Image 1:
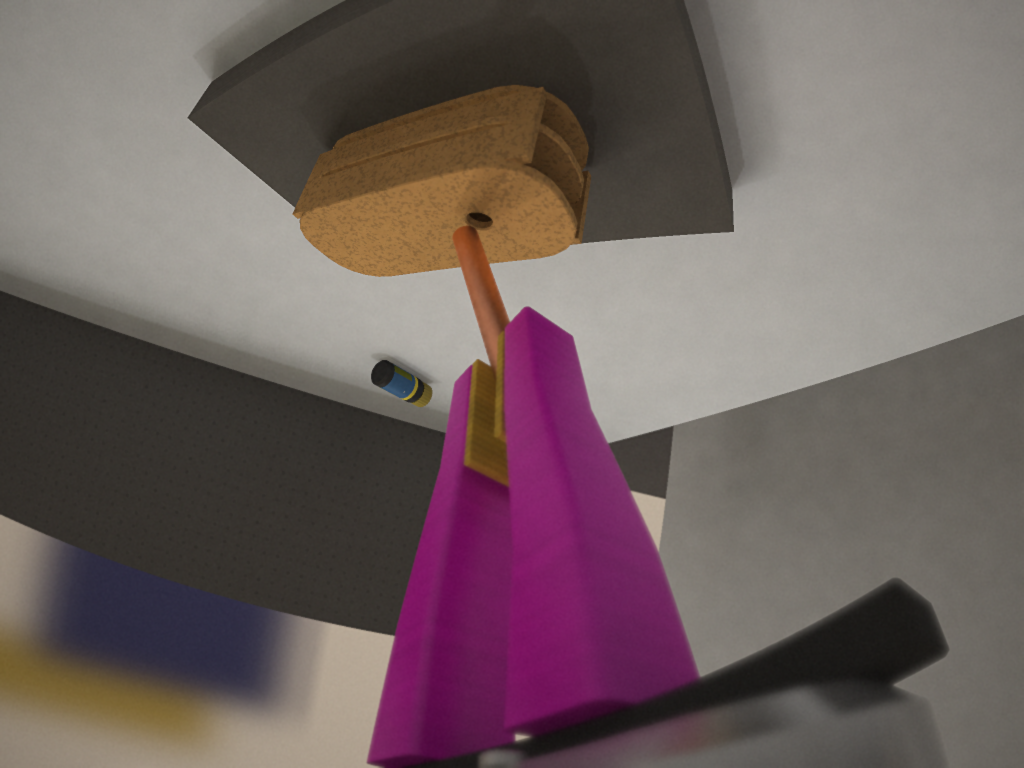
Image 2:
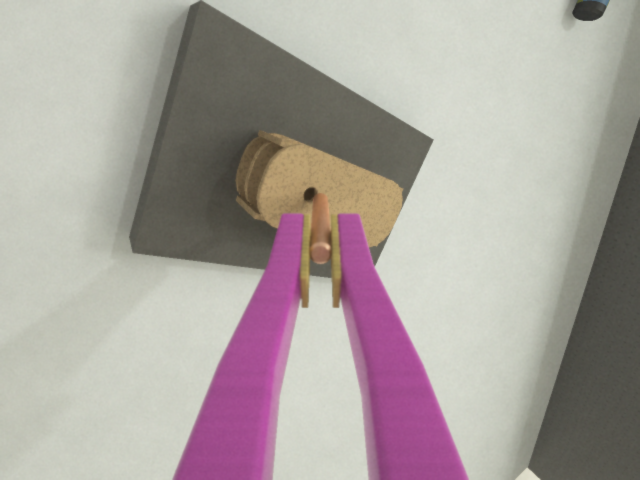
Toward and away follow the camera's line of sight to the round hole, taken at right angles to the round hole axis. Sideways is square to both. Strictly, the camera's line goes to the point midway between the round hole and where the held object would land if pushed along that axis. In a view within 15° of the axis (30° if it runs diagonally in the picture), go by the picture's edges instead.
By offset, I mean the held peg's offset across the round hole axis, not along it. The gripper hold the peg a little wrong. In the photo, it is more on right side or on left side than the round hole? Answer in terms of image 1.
Left side
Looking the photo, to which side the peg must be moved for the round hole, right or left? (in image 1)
Right
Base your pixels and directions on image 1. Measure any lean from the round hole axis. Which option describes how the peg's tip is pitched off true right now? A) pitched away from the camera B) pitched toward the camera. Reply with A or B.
A
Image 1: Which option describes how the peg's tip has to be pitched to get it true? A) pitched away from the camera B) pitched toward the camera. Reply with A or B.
B
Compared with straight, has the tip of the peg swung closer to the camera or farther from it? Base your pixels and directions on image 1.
farther
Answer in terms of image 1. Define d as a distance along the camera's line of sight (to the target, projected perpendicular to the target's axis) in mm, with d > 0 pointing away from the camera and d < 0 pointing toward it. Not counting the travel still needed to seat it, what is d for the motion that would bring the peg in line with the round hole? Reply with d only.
-2.2
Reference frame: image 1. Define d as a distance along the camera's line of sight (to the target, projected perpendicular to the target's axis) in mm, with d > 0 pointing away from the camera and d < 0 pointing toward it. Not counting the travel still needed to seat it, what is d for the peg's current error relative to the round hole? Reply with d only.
2.2
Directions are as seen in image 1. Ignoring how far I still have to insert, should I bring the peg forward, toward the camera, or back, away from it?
I should bring it forward.
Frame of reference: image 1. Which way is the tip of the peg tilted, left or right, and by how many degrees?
Left, 19 degrees
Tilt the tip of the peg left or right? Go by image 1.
Right
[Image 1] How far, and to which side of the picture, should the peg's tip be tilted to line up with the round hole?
19° to the right
